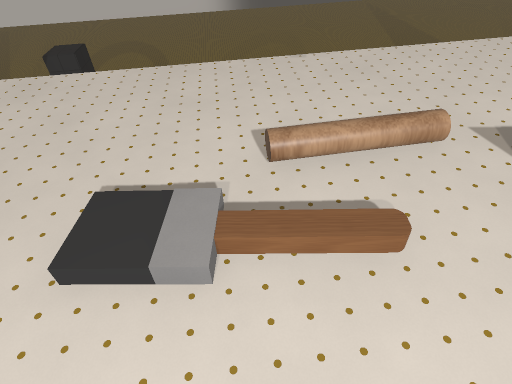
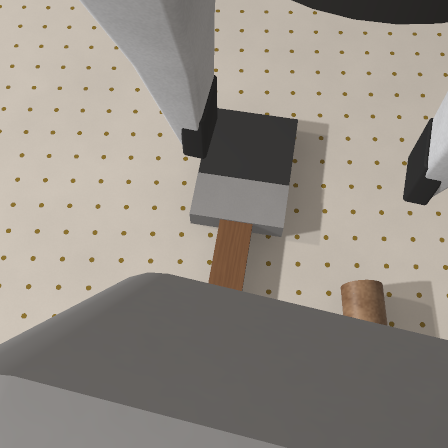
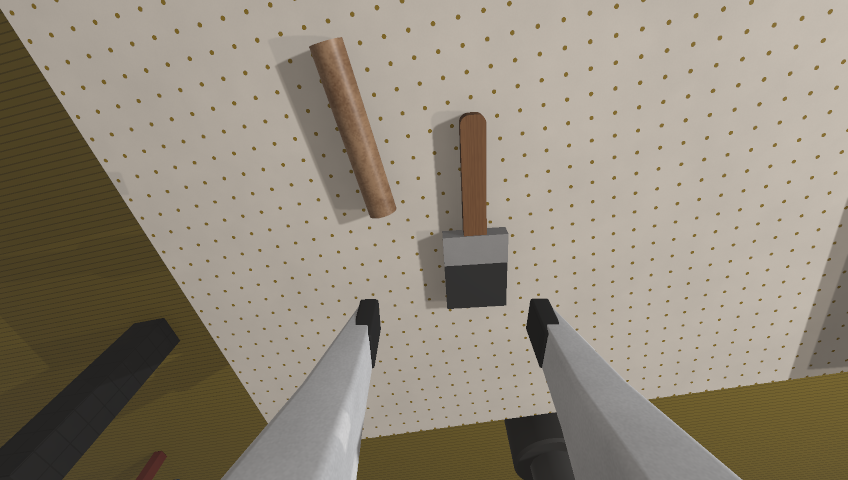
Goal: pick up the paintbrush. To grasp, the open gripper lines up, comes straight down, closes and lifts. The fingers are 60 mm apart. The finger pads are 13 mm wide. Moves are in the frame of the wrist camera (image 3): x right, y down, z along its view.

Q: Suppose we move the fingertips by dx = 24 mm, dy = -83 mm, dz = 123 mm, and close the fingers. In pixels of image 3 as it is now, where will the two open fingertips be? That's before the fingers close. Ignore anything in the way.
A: (432, 169) and (513, 168)

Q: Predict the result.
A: It's held firmly, and lifts cleanly.

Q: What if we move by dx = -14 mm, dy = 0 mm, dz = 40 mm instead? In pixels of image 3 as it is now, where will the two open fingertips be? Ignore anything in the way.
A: (362, 299) and (478, 298)

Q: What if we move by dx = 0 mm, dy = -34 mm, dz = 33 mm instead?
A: (387, 233) and (508, 232)
